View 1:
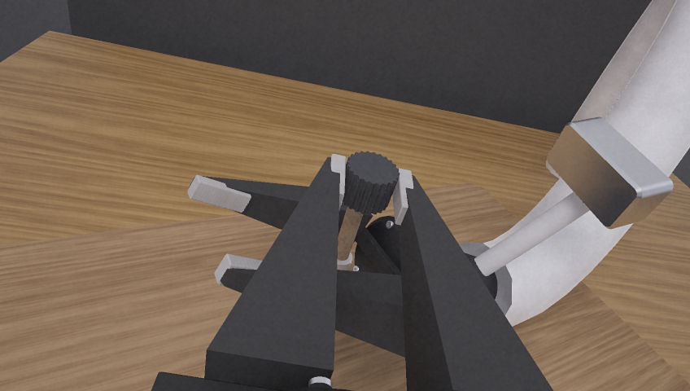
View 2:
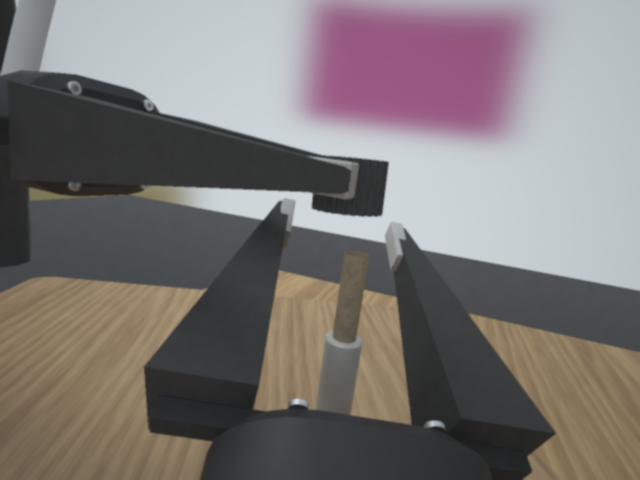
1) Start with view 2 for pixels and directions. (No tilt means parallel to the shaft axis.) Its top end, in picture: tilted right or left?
left
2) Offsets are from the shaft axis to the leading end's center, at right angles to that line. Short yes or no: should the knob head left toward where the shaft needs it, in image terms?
No
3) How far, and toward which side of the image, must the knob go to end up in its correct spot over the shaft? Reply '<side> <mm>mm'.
right 5.4mm
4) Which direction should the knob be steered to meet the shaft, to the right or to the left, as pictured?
It should be steered to the right.
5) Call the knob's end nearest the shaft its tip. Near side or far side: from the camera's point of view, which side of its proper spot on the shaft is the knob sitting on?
Far side
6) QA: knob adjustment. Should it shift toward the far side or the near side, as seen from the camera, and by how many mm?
Near side, 1.1 mm
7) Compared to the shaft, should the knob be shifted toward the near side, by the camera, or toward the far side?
Toward the near side, 1.1 mm.
